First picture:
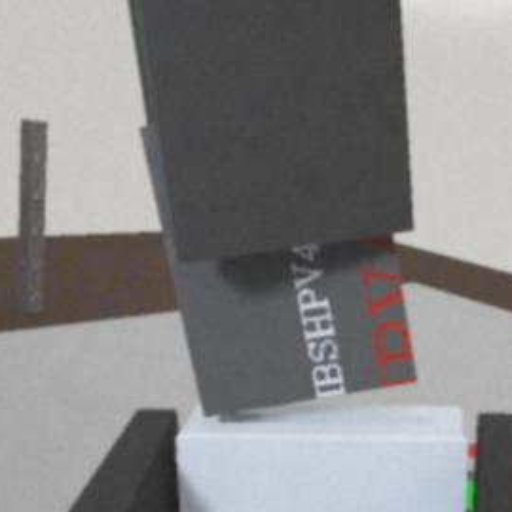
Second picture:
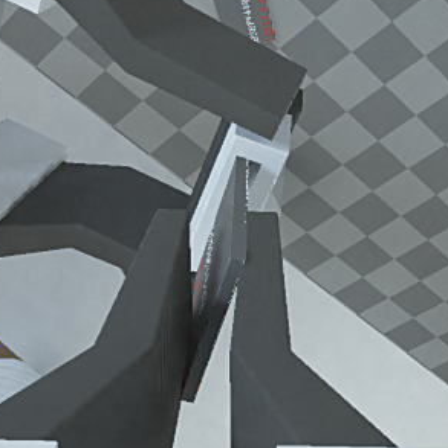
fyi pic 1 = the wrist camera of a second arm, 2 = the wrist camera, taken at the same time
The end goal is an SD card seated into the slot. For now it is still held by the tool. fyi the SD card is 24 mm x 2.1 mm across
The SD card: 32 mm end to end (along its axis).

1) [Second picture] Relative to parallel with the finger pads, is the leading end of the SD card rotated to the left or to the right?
Left
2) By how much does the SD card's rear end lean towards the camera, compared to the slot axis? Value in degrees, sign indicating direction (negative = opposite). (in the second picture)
10
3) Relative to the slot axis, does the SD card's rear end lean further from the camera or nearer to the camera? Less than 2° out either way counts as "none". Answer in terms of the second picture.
Nearer
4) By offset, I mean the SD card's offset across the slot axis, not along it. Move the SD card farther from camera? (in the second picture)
Yes
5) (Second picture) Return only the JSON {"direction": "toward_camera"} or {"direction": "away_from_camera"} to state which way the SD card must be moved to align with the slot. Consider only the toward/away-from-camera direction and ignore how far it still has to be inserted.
{"direction": "away_from_camera"}
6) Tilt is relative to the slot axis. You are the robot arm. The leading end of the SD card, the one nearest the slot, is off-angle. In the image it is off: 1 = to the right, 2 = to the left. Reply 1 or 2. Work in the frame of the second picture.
2
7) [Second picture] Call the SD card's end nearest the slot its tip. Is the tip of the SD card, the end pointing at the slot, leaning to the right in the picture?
No
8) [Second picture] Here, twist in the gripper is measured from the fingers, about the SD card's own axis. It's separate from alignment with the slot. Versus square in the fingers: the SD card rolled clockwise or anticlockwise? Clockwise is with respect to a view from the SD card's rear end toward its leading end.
Clockwise
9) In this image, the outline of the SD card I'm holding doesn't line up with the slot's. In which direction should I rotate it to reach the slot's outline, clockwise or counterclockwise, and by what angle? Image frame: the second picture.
Clockwise, 3°.
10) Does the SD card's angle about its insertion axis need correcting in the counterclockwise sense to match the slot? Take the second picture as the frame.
No.
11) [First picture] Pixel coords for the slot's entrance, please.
(326, 419)
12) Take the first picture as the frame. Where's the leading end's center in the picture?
(311, 397)
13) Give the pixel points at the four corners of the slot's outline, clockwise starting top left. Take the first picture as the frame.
(221, 413), (433, 416), (434, 425), (216, 422)
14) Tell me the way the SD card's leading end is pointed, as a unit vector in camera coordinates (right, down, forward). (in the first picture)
[0.16, 0.96, 0.22]
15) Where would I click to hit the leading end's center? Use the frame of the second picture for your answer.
(221, 216)
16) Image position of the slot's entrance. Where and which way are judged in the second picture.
(231, 214)
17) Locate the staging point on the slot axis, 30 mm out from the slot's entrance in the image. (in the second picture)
(207, 342)
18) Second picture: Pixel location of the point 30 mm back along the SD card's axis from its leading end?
(212, 324)
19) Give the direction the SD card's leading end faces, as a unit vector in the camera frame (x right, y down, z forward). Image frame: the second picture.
[-0.06, -0.34, 0.94]
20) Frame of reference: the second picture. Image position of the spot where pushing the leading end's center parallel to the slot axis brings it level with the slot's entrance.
(224, 204)
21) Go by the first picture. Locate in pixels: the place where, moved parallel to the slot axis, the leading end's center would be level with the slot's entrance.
(312, 424)
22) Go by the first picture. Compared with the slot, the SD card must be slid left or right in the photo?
Right
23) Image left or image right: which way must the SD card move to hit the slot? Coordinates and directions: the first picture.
Image right
